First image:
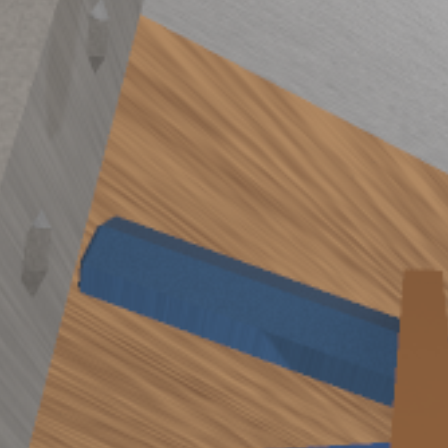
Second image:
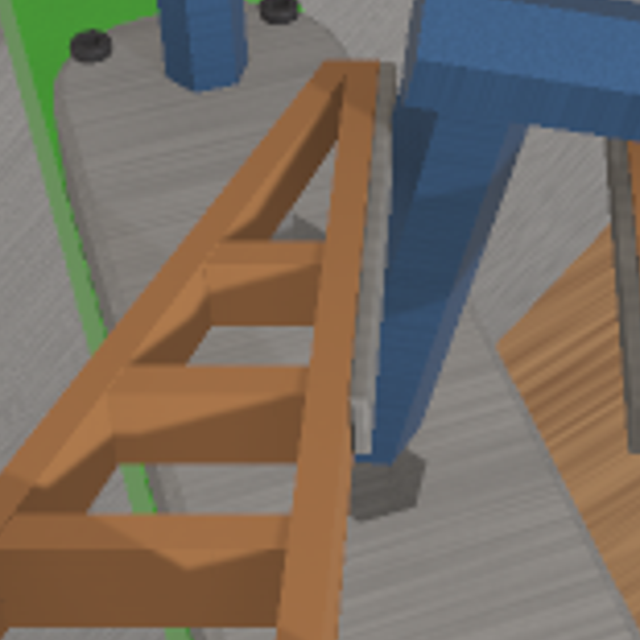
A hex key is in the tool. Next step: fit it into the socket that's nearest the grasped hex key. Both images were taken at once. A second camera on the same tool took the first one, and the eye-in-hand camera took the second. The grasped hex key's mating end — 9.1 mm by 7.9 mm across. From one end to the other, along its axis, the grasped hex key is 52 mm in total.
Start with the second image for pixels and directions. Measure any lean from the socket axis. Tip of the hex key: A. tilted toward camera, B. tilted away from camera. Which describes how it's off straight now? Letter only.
B
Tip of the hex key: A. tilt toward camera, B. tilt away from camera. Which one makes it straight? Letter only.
A
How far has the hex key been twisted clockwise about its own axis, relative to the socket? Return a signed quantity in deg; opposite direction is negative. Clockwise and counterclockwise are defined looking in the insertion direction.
21
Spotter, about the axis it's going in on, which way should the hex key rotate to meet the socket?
Counterclockwise
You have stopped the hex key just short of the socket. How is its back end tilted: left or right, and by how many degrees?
Right, 10°
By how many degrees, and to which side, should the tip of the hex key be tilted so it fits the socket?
10° to the right
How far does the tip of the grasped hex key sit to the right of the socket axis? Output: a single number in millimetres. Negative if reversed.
-0.5
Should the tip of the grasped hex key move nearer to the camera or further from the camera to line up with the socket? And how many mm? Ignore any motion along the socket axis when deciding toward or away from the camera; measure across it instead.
nearer, 0.5 mm
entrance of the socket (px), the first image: [37, 253]
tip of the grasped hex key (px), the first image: [93, 251]
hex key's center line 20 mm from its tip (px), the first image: [262, 313]
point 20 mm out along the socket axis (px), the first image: [215, 266]
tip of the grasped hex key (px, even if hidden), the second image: [365, 422]
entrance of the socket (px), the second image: [372, 476]
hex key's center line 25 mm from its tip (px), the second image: [419, 250]
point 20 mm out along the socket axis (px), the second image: [367, 309]
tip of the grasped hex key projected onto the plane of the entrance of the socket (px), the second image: [367, 472]
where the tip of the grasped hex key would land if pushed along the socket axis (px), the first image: [37, 247]
